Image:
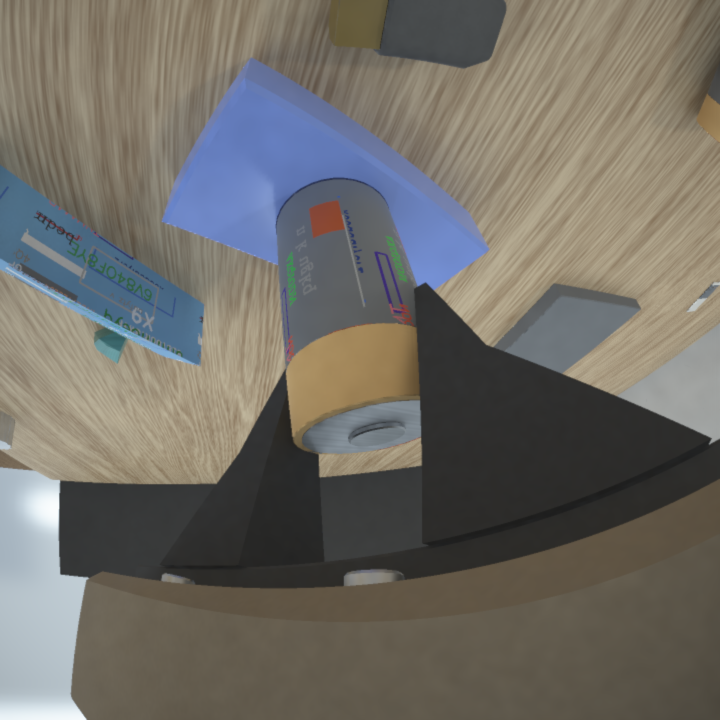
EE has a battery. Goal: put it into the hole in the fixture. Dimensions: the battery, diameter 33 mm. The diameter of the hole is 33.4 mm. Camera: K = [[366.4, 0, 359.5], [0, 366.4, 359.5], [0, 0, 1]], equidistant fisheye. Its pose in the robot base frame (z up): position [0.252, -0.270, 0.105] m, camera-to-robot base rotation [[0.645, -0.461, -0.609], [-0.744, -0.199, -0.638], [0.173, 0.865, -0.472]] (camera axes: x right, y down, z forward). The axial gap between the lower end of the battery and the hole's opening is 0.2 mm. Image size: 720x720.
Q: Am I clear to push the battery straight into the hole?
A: Yes. It's lined up and straight, so slide it straight in.
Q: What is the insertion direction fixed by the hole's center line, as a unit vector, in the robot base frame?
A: [0.00, 0.00, -1.00]
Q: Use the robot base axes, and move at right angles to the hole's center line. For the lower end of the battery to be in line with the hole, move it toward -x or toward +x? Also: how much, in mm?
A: 0.0 mm
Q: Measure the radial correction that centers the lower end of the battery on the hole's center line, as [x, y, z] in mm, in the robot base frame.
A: [0.0, 0.0, 0.0]
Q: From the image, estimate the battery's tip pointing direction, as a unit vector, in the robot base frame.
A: [0.00, 0.00, -1.00]
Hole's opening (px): (333, 225)
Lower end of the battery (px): (333, 226)
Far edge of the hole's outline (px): (341, 263)
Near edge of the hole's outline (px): (324, 179)
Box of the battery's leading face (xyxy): [276, 178, 389, 265]
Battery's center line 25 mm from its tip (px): (347, 291)
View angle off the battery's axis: 40°
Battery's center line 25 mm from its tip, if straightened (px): (347, 291)
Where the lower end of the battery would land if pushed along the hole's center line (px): (333, 225)
